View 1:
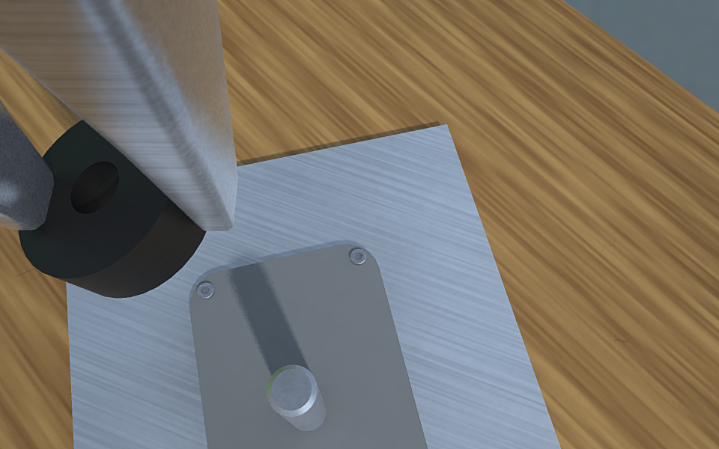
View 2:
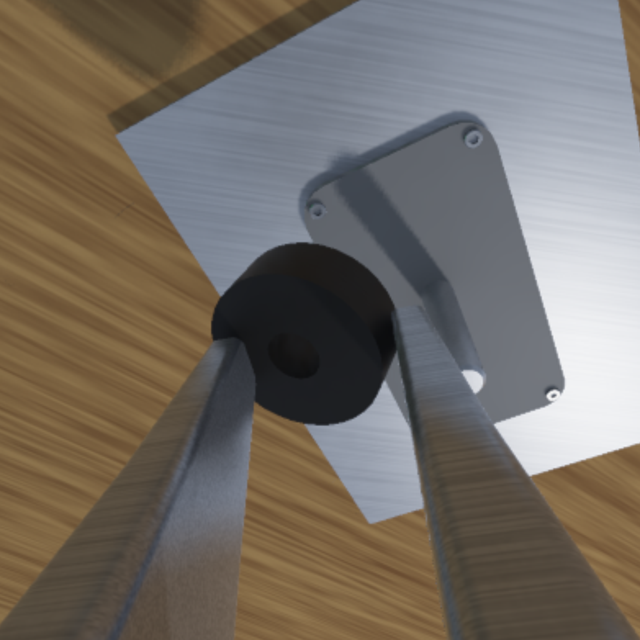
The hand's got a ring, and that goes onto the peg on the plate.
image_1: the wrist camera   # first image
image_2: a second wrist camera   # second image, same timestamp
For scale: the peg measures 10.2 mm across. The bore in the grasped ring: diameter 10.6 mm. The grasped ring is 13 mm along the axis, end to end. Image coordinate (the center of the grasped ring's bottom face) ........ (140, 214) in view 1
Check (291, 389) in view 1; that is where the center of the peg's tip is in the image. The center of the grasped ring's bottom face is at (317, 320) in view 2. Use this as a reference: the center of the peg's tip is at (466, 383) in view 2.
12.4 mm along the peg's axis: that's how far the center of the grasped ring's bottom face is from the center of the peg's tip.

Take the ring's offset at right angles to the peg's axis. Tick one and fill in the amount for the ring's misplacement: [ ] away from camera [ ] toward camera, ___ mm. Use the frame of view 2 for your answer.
Toward camera, 32.8 mm
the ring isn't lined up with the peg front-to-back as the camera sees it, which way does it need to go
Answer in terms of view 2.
back, away from the camera
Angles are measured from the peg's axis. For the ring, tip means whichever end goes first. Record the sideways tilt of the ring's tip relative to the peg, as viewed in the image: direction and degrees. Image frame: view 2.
Right, 20°
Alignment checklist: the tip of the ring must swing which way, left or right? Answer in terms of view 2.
left
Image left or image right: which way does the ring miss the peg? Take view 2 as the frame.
Image left
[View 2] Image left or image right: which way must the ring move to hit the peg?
Image right
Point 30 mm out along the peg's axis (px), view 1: (272, 364)
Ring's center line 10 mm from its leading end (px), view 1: (105, 193)
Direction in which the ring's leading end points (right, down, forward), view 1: [0.33, 0.38, 0.86]
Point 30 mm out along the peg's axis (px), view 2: (494, 471)
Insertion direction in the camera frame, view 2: [0.00, -0.58, 0.81]
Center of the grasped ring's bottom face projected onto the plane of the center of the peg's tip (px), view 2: (318, 291)
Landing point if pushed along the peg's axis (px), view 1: (159, 237)
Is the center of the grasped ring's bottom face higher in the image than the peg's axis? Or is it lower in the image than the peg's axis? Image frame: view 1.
Higher
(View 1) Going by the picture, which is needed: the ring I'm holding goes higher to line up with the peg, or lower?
lower
